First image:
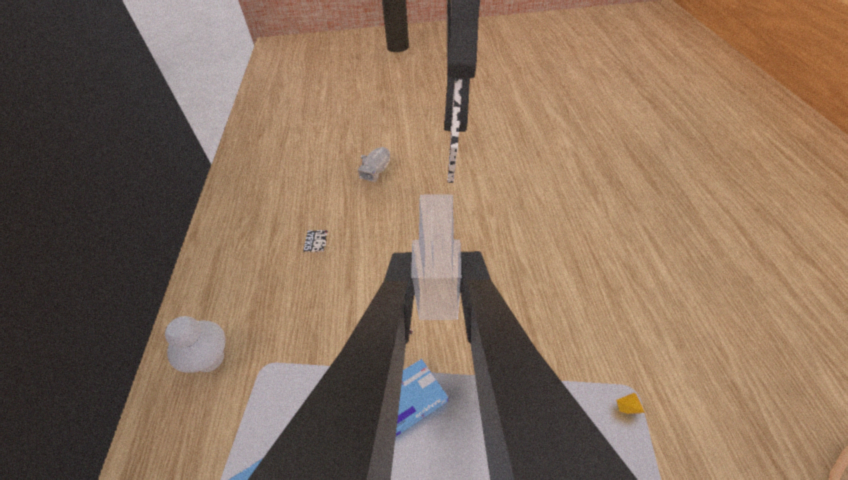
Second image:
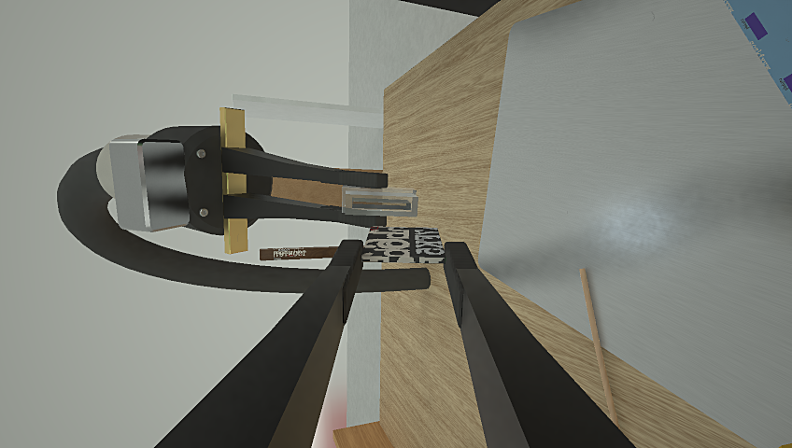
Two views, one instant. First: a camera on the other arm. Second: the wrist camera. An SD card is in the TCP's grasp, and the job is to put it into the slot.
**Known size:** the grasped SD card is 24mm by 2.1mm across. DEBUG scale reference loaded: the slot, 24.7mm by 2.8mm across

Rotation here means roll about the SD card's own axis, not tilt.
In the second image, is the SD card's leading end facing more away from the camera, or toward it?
away
